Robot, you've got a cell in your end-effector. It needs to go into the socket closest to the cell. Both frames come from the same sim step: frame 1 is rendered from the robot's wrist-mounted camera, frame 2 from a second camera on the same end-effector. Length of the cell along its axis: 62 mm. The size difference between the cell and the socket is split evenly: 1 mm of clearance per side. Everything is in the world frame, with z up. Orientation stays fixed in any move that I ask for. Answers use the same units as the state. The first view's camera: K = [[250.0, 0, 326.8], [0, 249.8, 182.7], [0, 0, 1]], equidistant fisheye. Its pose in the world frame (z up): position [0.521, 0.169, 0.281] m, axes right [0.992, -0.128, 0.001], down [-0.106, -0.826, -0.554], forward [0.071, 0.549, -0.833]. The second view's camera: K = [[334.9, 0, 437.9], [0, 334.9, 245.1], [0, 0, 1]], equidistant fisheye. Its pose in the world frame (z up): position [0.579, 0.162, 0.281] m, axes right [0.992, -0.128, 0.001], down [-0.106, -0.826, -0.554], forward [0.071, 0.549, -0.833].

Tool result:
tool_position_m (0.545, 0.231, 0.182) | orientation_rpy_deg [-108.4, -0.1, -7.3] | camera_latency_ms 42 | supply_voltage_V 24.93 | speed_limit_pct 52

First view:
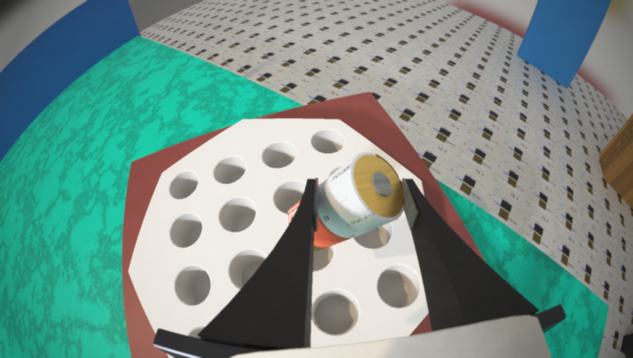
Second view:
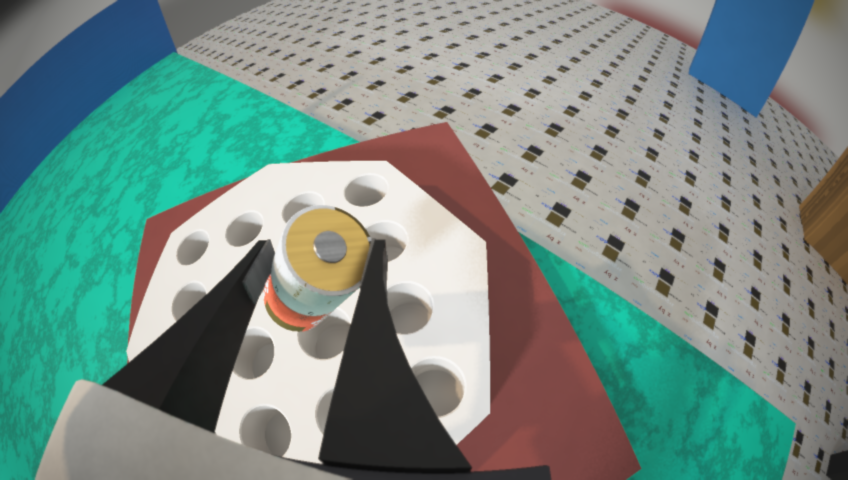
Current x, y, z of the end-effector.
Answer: (0.545, 0.231, 0.182)

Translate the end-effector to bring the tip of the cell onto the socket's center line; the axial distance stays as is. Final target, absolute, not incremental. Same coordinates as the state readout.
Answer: (0.543, 0.233, 0.182)

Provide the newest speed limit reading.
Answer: 52%
